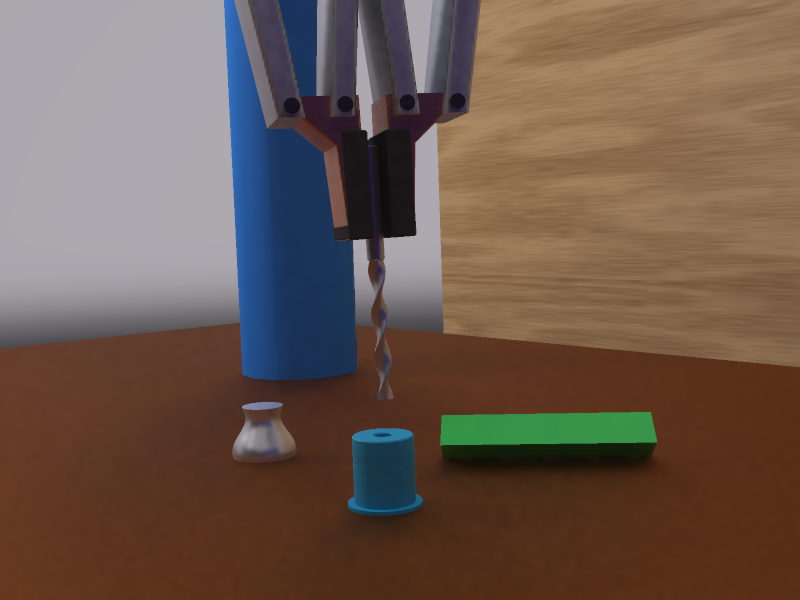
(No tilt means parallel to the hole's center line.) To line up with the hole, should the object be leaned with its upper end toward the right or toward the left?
Its upper end should be leaned toward the right.

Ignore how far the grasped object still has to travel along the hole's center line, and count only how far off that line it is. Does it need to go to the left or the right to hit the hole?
left

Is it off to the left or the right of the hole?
right

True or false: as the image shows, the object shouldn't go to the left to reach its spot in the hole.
False

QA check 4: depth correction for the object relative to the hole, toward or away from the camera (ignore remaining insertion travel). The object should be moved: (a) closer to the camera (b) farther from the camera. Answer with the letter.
a

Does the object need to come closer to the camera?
Yes.

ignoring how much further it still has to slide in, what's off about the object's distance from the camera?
it's too far
